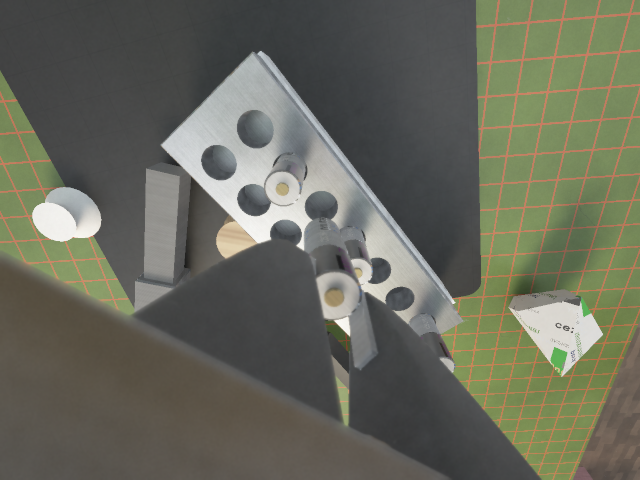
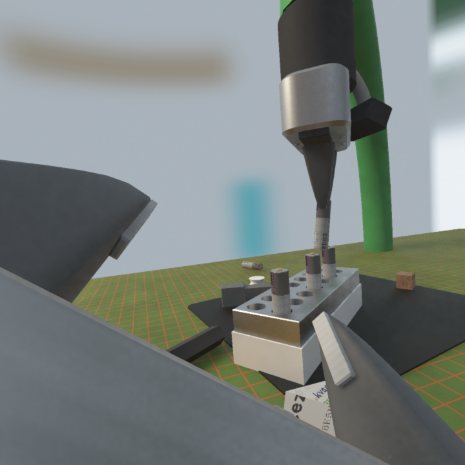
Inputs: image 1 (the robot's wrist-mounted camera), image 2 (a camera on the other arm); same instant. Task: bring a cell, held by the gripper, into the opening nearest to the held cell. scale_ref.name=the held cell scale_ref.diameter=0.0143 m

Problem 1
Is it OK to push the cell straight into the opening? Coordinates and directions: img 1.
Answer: No. Swing the cell's back end 3° left and 6° away from the camera, pivoting on its leading end. Then push it straight in.
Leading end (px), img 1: [321, 234]
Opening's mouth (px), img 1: [321, 207]
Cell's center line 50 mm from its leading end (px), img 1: [333, 296]
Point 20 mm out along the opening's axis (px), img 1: [321, 221]
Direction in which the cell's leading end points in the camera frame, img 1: [-0.05, -0.32, 0.95]
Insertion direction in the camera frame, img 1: [0.00, -0.41, 0.91]
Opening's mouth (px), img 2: [322, 281]
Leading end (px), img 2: [320, 248]
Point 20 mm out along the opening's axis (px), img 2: [321, 262]
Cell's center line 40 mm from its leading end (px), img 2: [323, 210]
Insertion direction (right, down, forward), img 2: [0.08, 0.99, 0.08]
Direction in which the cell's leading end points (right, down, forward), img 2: [-0.03, 0.99, 0.11]
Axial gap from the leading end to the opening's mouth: 34.6 mm
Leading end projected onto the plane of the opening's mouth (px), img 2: [322, 281]
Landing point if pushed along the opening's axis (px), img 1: [321, 206]
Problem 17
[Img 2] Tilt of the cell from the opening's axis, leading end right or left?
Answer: Left
